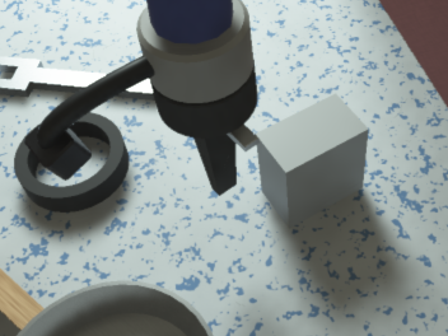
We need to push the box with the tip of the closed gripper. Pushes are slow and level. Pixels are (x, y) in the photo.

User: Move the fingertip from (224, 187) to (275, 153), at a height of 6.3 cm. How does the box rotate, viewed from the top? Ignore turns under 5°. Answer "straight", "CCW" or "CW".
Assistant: CW
